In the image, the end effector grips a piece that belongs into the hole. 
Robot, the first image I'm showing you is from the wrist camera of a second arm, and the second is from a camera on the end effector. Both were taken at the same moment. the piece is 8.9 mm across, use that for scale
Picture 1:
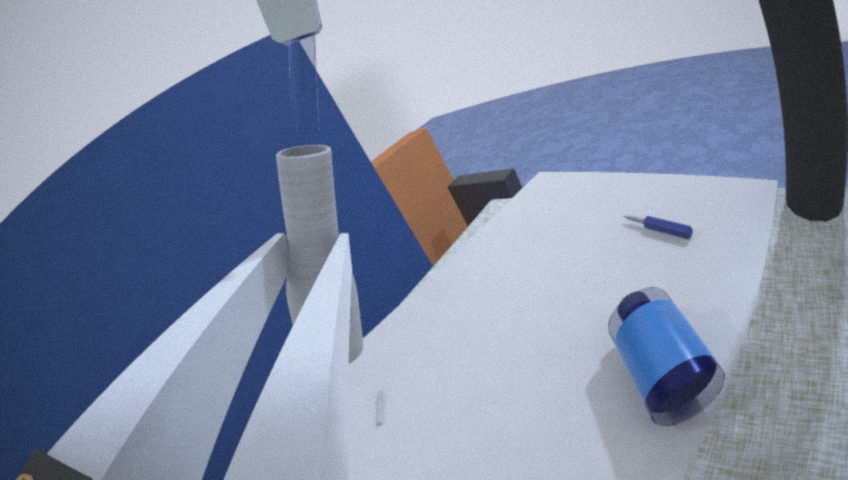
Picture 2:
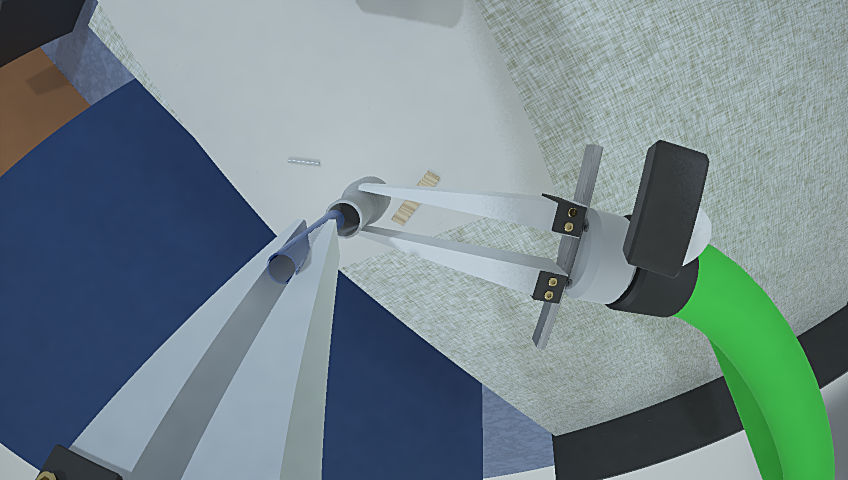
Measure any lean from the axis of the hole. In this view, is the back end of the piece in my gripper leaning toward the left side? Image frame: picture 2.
No
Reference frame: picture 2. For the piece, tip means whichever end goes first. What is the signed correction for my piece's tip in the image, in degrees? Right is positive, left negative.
2.8°
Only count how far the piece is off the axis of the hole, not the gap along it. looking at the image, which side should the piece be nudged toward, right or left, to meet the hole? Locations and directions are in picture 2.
right
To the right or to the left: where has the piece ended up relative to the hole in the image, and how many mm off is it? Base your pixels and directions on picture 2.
To the left, 2.4 mm
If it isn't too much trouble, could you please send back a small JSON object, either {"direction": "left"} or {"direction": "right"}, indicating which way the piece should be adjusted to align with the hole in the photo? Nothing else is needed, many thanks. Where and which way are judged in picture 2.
{"direction": "right"}
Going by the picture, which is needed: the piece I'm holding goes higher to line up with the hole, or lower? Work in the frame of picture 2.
lower
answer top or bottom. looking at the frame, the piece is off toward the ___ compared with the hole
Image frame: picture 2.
top
